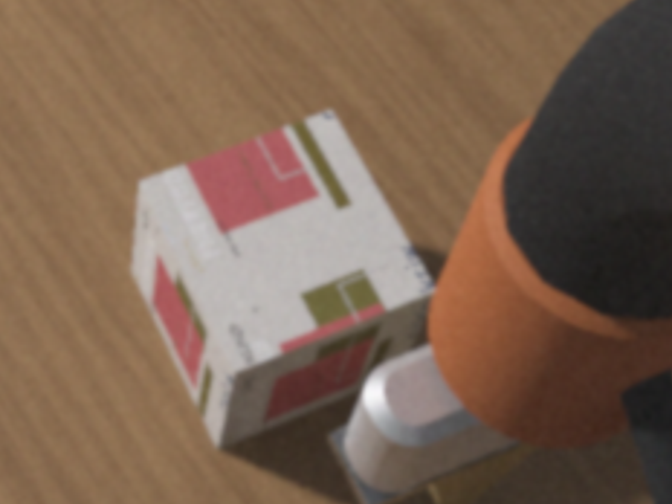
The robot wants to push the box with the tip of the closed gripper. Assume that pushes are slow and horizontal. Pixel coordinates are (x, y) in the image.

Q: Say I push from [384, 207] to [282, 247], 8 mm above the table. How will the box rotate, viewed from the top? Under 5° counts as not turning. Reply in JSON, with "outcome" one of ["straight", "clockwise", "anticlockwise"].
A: {"outcome": "anticlockwise"}
